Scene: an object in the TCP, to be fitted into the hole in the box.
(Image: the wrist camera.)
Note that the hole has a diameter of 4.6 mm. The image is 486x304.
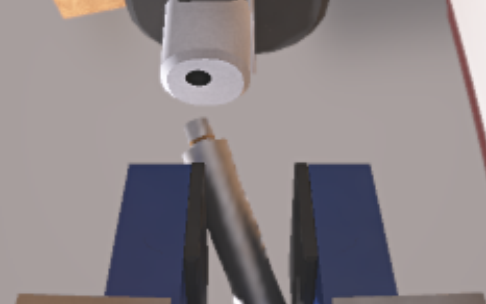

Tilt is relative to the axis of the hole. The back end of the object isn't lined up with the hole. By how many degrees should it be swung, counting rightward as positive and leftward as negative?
-21°

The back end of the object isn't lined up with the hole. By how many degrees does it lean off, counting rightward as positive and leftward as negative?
+21°

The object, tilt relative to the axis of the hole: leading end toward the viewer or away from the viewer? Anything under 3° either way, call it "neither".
toward

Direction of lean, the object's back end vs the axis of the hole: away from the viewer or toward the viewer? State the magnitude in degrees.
away, 18°

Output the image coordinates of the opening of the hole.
(198, 78)

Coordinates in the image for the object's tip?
(195, 122)

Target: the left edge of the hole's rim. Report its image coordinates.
(185, 77)

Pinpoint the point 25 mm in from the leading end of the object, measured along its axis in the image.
(246, 264)

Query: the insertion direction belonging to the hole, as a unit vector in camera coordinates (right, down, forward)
[0.00, -0.83, 0.55]

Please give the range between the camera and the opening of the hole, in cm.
13.1 cm

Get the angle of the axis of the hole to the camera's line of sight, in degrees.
53°

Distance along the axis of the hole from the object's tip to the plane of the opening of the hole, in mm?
9.2 mm

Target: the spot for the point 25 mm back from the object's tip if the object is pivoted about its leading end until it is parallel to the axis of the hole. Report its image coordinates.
(190, 261)

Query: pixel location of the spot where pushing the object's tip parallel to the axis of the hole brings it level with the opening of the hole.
(197, 78)
